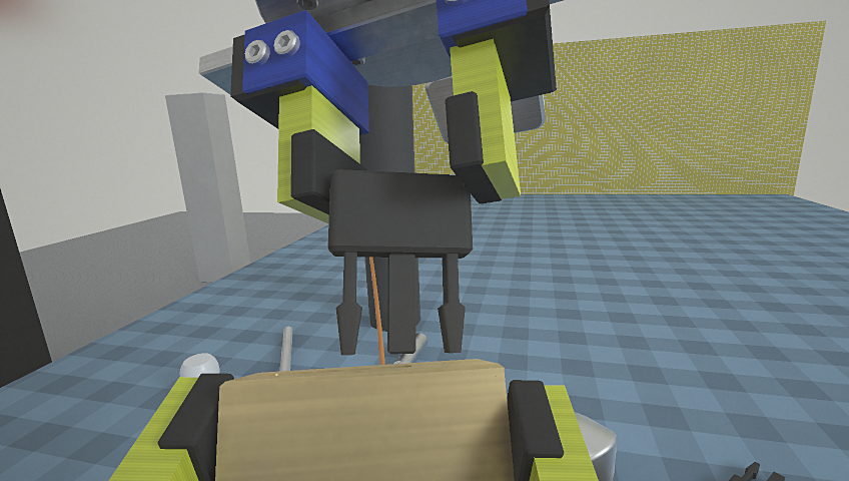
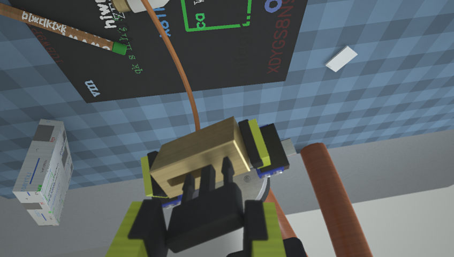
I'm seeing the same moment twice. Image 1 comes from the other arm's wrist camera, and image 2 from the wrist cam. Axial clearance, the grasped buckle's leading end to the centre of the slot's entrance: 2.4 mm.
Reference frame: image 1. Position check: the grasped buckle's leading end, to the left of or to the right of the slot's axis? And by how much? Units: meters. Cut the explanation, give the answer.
Right, 0.012 m
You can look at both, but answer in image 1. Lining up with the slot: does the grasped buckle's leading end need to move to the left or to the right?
Left
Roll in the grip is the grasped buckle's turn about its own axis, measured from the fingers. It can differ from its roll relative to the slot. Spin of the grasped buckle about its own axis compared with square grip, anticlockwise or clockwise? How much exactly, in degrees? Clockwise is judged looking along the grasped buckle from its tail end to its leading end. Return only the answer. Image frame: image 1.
Anticlockwise, 28°
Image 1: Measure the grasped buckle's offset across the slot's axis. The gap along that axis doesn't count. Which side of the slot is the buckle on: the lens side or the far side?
the far side
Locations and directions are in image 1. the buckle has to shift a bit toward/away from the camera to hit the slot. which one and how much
toward, 1 mm
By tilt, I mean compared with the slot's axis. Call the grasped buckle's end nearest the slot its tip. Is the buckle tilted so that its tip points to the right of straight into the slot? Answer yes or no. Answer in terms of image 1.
no
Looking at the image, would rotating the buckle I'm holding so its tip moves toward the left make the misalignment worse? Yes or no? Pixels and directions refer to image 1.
Yes
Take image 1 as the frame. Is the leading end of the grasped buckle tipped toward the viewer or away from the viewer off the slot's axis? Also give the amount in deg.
0°
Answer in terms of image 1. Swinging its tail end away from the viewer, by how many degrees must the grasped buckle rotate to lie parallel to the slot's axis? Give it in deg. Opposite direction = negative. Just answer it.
0
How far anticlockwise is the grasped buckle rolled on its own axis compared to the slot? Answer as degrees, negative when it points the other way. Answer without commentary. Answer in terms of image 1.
4
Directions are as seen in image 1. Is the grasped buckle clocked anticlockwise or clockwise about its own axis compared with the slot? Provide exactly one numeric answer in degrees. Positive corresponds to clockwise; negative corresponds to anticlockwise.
-4
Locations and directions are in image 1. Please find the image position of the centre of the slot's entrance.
[342, 370]
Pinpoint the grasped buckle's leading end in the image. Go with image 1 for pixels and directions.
[401, 353]
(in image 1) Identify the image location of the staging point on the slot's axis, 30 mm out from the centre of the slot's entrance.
[340, 224]
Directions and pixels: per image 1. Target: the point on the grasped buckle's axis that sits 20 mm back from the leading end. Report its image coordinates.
[401, 258]
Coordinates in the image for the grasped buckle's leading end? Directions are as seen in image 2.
[208, 169]
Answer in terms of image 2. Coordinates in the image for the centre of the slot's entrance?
[190, 175]
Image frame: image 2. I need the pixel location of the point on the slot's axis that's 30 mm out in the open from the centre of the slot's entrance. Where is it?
[179, 223]
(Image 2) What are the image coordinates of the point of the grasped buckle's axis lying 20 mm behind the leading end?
[206, 198]
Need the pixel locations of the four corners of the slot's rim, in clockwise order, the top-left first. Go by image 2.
[166, 180], [211, 163], [216, 171], [171, 187]
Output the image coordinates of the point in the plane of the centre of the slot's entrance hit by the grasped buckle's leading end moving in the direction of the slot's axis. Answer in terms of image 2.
[209, 166]
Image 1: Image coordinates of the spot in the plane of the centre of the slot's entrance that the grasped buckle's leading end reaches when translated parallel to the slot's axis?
[401, 365]
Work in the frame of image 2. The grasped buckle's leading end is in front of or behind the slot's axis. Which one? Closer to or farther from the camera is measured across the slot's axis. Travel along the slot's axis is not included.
In front
